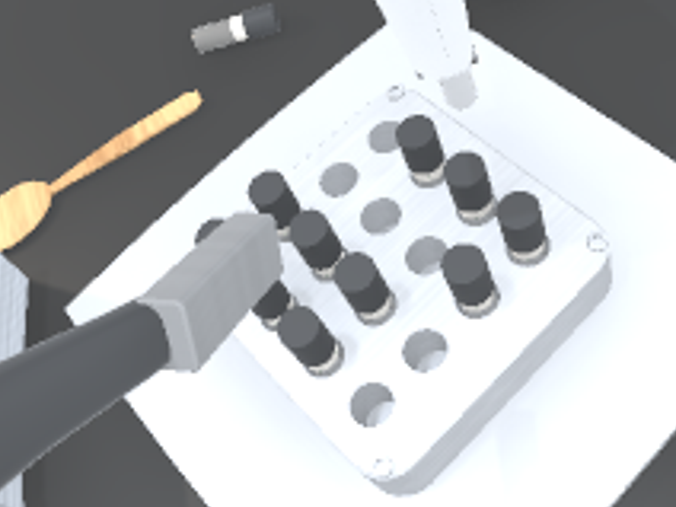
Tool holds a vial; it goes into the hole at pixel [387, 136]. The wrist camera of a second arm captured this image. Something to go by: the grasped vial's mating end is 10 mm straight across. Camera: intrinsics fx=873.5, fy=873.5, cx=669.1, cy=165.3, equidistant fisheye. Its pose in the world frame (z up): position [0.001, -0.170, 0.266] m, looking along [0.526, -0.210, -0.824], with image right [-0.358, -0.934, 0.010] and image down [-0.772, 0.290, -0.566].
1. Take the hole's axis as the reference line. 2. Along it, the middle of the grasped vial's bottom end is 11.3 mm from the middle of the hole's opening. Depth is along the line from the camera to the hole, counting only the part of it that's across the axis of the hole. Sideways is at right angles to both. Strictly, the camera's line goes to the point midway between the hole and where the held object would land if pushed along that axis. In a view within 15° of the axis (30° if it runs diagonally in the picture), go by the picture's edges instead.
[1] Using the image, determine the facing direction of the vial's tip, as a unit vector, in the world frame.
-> [0.04, -0.03, -1.00]
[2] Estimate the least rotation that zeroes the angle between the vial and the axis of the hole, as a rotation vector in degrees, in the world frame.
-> [2, 2, 0]
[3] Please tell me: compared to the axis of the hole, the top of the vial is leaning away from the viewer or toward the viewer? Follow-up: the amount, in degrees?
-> Unclear from this view: somewhere between 24 degrees toward and 6 degrees away. I'd look again from closer, or from another side.
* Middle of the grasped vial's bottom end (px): (461, 97)
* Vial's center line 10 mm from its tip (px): (455, 77)
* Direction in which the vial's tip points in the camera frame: [0.00, 0.53, 0.85]
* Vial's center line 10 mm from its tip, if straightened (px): (455, 76)
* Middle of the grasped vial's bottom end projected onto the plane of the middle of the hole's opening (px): (468, 119)
